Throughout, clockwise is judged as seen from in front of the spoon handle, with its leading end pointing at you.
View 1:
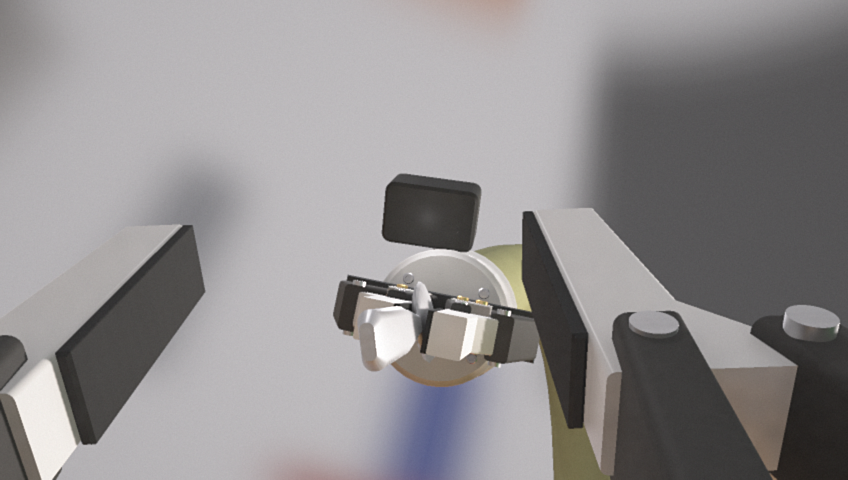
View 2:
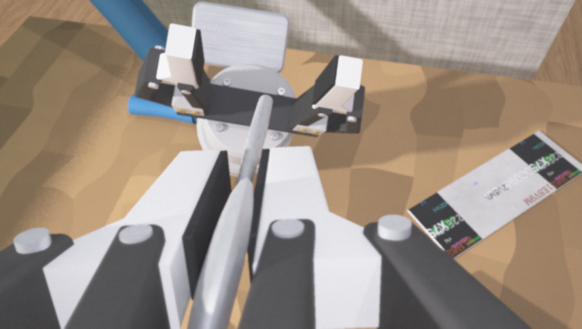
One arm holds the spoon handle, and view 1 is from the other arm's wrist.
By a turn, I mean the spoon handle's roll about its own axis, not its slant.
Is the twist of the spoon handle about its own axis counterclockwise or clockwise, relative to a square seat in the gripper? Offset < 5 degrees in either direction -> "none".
Counterclockwise

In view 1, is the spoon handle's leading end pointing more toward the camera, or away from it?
Toward

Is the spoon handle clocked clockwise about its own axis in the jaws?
No
